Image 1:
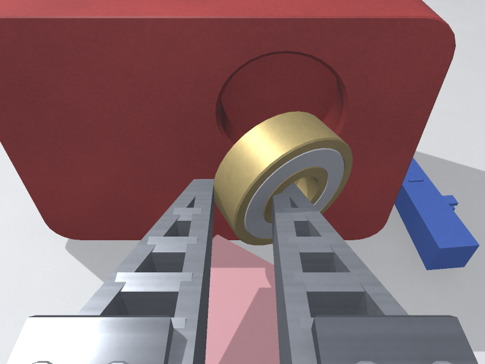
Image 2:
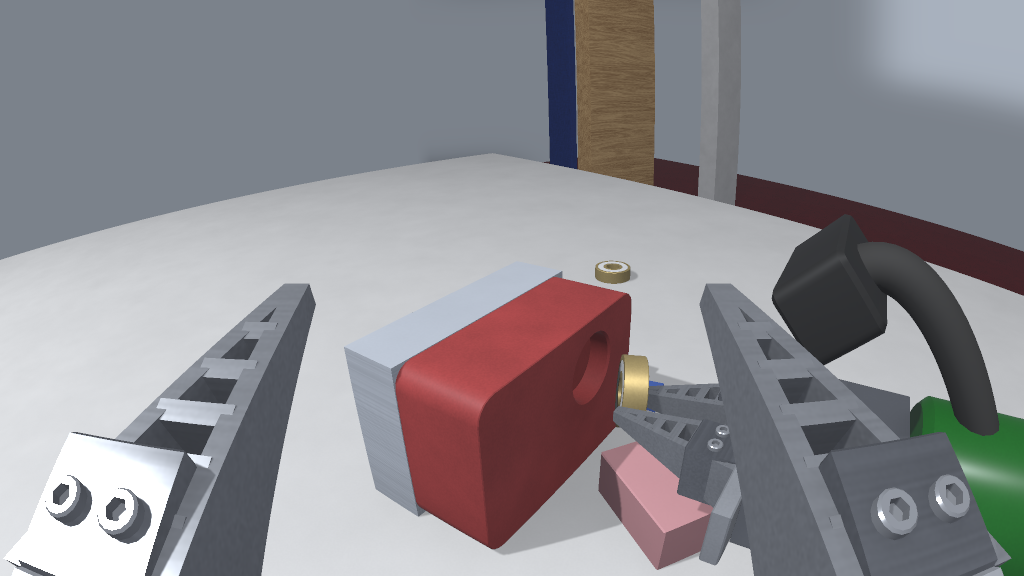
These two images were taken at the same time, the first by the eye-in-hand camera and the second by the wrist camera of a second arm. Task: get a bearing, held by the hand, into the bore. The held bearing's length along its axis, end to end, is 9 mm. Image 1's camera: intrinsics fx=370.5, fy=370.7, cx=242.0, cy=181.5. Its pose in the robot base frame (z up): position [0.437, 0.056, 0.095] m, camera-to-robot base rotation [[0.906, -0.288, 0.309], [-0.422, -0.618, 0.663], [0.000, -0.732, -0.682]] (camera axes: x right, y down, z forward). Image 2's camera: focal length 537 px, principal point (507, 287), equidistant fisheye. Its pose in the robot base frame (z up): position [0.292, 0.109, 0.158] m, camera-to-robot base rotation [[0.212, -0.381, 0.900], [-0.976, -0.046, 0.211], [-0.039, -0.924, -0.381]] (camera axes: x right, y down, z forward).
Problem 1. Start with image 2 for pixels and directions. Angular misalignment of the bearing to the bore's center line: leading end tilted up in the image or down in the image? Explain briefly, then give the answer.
Leading end at (619, 390)
10 mm back along its center line: (645, 392)
If it were straight, that would be at (643, 398)
The difference has a component of 6.0 px up in the image
At about 2.61 px/mm, that's 6.0 / 2.61 = 2.3 mm
Its tail end leans asin(2.3 / 10) = 13° that way, so its leading end points down in the image
Answer: Down

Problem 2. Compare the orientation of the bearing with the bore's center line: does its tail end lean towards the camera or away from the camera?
Away

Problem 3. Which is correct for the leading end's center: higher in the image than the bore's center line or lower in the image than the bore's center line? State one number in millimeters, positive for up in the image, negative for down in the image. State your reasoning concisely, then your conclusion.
Leading end at (619, 390), bore at (592, 368)
Gap along the axis ≈ 13.8 mm
Pushed straight in, it lands at (588, 380)
Its miss has a component of 13.4 px down in the image
Scale that way ≈ 2.52 px/mm
Offset = 13.4 / 2.52 = 5.3 mm
Answer: -5.3
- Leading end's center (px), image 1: (272, 169)
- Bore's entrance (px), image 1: (281, 115)
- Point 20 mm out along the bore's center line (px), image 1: (289, 171)
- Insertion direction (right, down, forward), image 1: [0.00, -0.68, 0.73]
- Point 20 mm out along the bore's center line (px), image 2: (637, 382)
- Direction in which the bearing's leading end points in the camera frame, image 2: [-0.99, -0.08, 0.11]
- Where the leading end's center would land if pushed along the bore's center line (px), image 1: (268, 131)
